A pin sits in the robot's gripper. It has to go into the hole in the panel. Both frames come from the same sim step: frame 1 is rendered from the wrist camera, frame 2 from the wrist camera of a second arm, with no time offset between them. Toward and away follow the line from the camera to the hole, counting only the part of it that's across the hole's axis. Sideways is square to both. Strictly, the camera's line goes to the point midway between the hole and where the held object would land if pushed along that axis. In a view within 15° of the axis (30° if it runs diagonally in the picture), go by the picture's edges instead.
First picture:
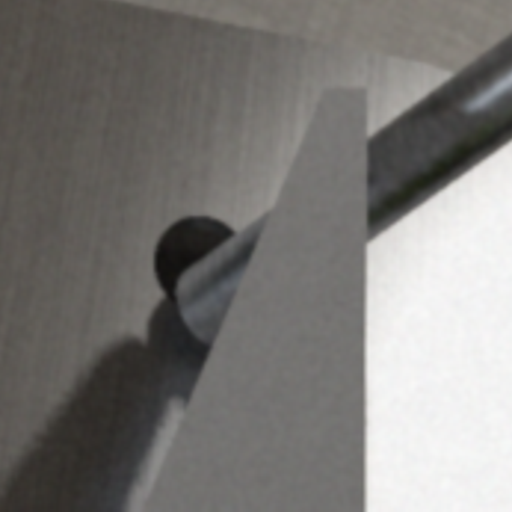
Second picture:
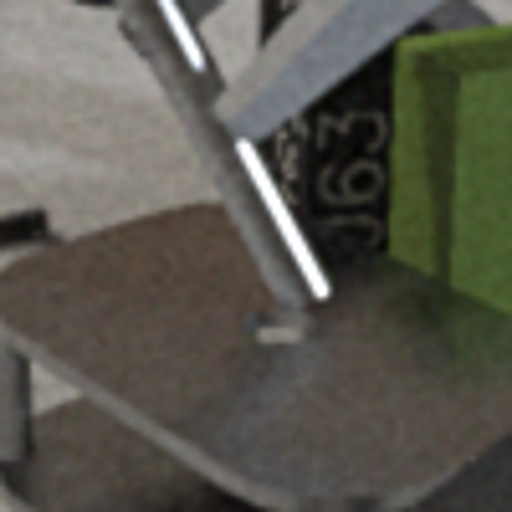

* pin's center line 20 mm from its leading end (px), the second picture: [225, 143]
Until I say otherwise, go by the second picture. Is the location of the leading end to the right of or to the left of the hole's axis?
right
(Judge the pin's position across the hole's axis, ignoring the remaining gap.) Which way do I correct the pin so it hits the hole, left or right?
left
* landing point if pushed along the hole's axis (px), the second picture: [308, 312]
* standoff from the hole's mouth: 1.9 mm
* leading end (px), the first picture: [205, 307]
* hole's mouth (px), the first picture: [201, 263]
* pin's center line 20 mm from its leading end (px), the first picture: [379, 182]
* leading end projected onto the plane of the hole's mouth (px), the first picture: [200, 317]
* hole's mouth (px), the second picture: [280, 325]
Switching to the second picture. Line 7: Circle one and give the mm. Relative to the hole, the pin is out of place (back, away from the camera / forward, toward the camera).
Back, away from the camera, 3.2 mm
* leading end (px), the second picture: [308, 297]
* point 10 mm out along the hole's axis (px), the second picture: [281, 245]
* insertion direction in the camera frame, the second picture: [-0.06, 0.92, 0.38]
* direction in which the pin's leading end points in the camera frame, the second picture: [0.45, 0.88, 0.16]
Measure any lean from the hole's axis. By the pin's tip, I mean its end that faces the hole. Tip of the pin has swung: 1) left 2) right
2
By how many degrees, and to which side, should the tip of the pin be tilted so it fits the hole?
29° to the left
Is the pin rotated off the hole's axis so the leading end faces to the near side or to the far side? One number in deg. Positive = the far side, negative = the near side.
-15
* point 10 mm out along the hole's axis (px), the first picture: [229, 208]
